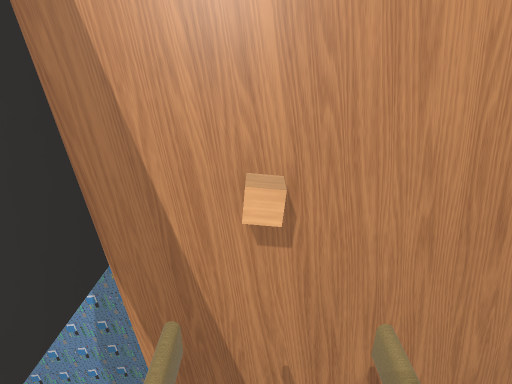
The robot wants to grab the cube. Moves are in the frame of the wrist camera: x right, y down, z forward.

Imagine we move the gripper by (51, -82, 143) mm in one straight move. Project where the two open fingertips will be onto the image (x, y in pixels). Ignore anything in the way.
(273, 176) and (371, 177)

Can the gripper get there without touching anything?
No.
